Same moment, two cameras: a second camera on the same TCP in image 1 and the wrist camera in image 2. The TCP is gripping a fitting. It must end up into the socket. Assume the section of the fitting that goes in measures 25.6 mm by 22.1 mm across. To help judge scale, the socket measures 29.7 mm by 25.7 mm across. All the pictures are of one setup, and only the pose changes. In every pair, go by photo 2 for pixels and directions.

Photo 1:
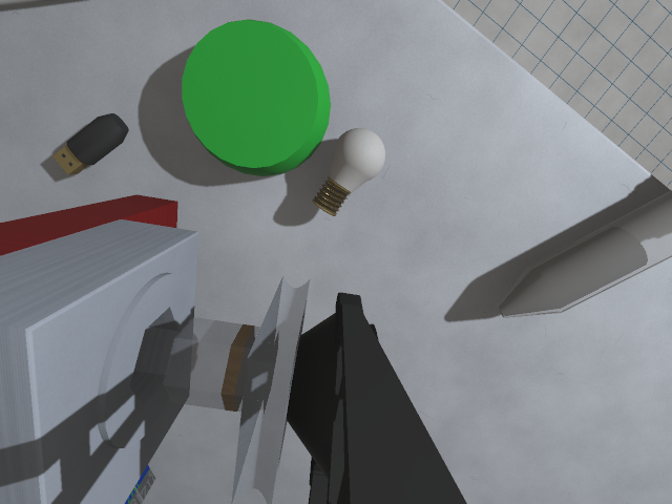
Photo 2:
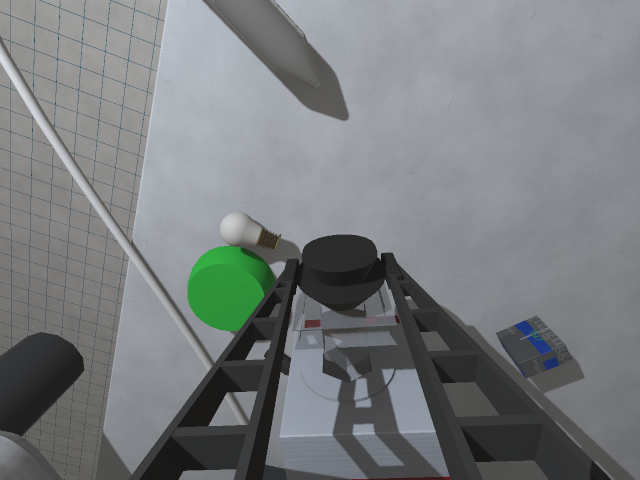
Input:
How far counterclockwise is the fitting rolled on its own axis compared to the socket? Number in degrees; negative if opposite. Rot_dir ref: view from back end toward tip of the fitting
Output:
0
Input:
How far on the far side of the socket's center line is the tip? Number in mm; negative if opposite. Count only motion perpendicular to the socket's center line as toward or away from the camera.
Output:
0
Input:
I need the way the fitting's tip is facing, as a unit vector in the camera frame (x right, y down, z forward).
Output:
[0.08, 0.92, 0.37]

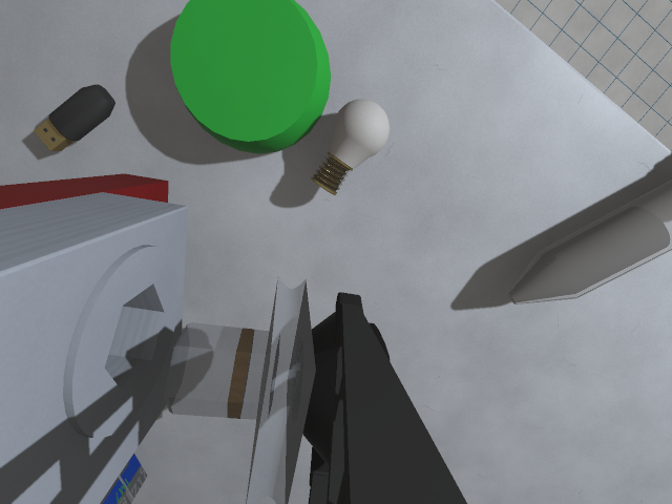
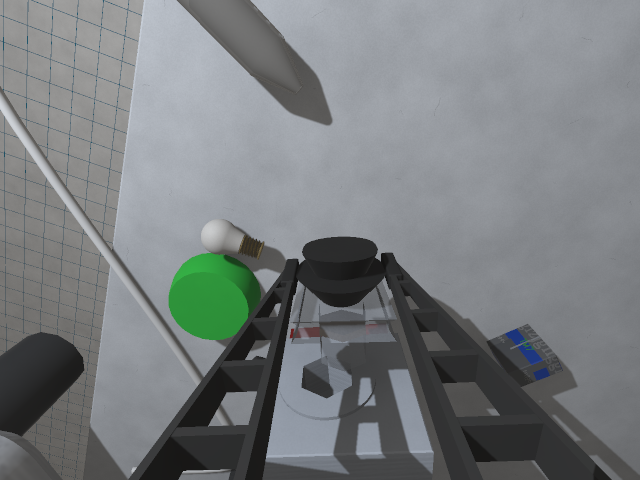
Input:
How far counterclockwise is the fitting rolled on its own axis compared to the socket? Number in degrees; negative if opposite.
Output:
0
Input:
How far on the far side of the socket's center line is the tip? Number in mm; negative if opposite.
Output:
+1
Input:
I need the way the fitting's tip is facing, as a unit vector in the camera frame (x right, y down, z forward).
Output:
[0.05, 0.97, 0.25]

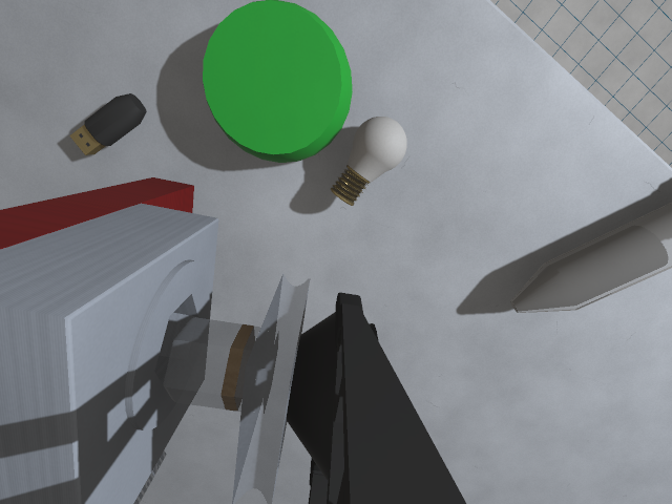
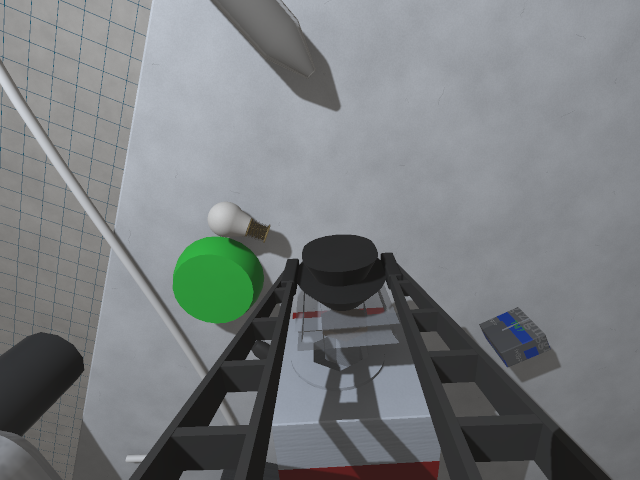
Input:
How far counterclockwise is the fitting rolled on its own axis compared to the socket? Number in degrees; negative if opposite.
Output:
0
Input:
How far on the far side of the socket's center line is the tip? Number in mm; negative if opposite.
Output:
-2
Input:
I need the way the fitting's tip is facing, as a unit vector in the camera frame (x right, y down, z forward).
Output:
[0.08, 0.92, 0.37]

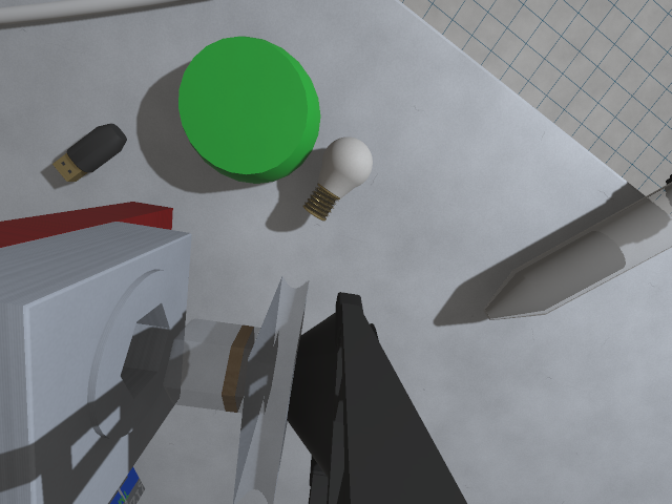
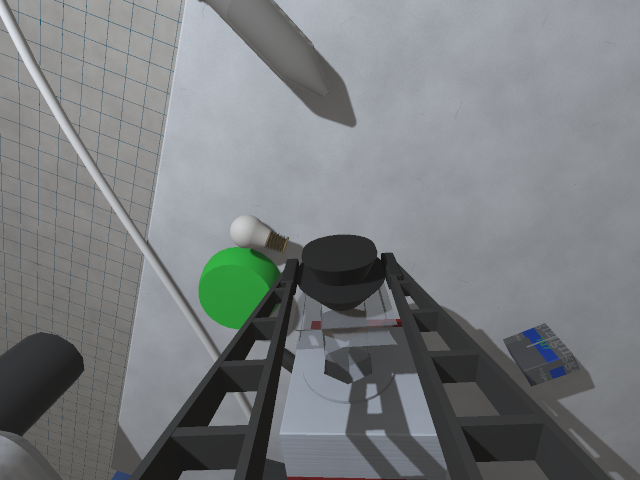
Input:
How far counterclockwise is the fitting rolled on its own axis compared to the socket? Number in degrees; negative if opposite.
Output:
+3
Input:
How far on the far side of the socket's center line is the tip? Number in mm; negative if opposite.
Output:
-4
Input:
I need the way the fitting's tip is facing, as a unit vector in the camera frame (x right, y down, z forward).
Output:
[0.09, 0.93, 0.36]

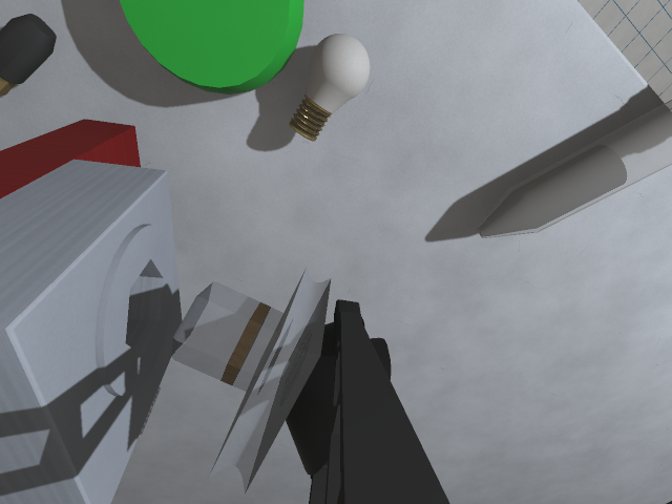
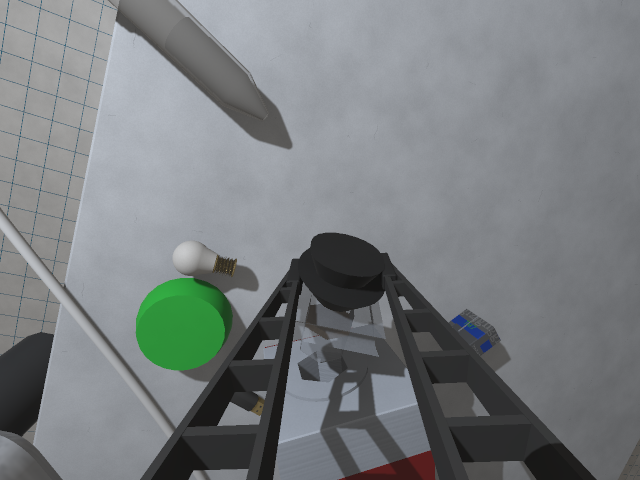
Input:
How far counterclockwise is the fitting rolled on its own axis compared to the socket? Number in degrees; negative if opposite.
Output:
-15
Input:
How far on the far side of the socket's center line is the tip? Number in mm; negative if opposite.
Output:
-3
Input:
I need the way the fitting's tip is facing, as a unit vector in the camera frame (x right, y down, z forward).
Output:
[-0.21, 0.89, 0.41]

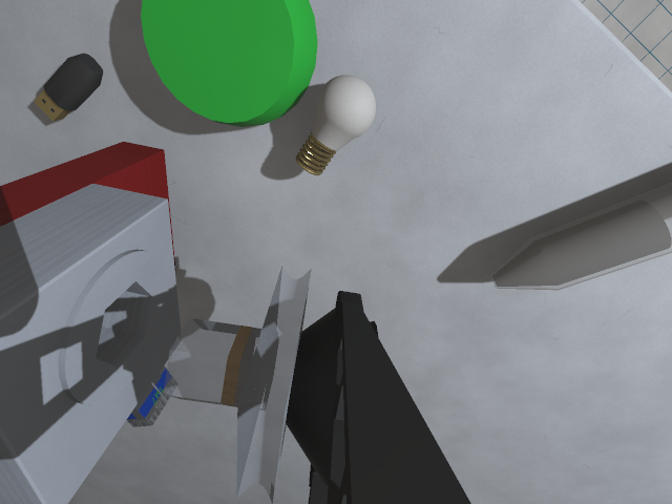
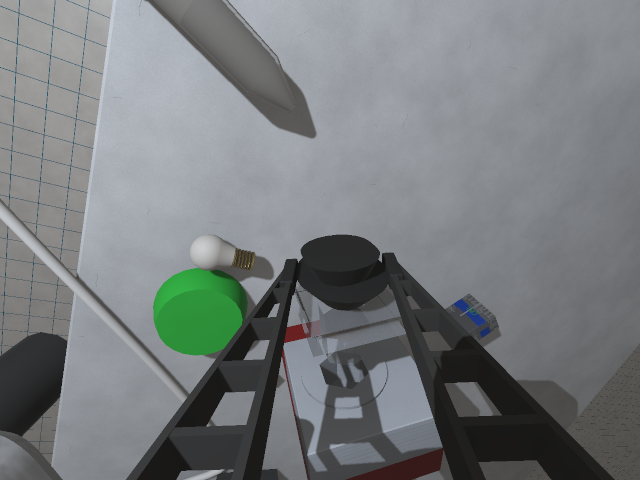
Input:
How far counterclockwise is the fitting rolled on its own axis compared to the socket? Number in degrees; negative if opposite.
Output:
0
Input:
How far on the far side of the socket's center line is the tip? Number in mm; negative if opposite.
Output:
-9
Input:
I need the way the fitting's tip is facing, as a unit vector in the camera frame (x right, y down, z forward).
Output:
[0.08, 0.92, 0.37]
